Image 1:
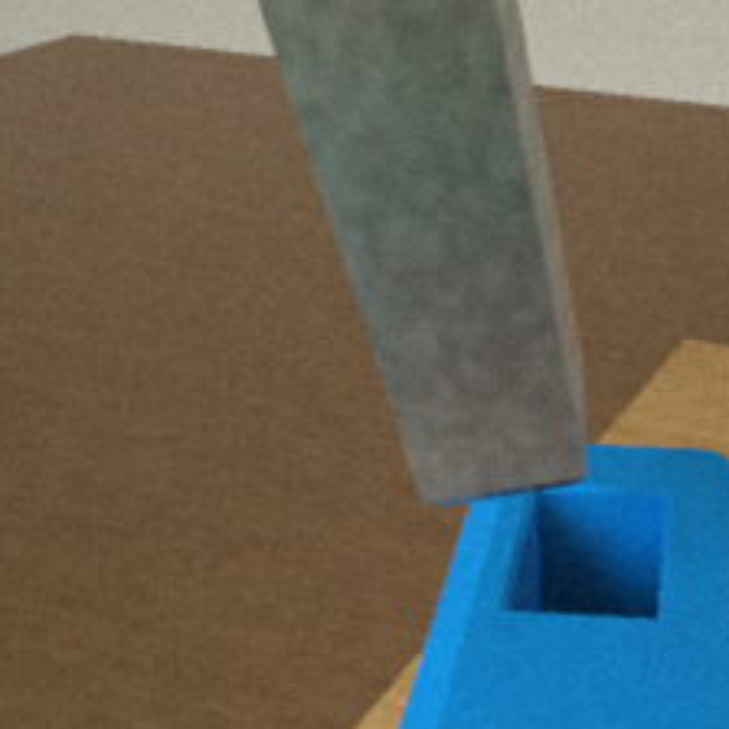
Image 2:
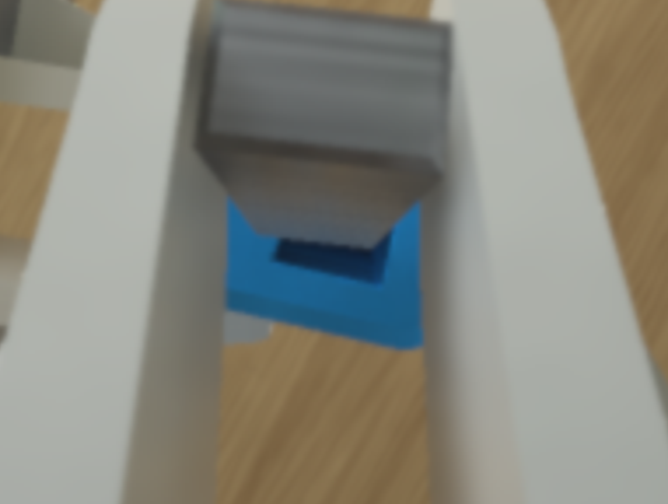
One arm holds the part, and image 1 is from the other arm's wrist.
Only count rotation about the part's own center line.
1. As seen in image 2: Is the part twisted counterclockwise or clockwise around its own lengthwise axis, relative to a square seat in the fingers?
Clockwise
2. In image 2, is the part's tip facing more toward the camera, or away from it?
Away
